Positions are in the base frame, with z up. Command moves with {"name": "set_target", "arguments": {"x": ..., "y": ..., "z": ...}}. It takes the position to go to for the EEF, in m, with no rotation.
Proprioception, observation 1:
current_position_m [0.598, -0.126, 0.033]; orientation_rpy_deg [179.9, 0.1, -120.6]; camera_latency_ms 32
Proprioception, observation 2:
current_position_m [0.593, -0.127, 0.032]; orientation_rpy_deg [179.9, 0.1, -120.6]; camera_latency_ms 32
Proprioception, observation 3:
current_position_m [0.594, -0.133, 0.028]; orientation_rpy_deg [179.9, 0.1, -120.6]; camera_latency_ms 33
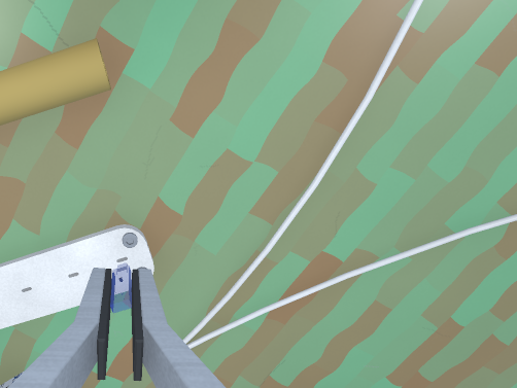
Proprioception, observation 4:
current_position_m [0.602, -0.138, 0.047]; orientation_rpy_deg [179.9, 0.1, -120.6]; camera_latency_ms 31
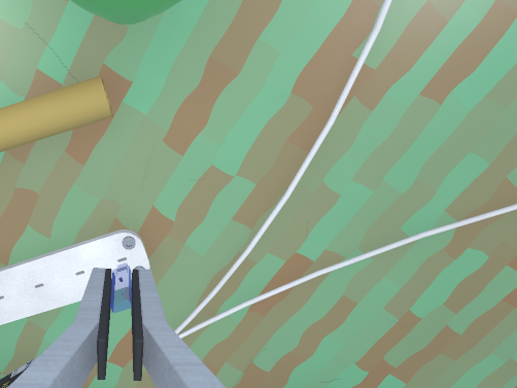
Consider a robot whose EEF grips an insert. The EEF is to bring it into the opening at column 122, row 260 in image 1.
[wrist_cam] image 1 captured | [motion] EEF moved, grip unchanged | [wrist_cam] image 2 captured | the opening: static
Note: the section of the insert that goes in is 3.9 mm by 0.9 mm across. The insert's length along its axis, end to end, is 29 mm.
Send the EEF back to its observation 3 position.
{"name": "set_target", "arguments": {"x": 0.594, "y": -0.133, "z": 0.028}}

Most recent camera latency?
31 ms

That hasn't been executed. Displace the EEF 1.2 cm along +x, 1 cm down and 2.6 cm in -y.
{"name": "set_target", "arguments": {"x": 0.614, "y": -0.164, "z": 0.037}}
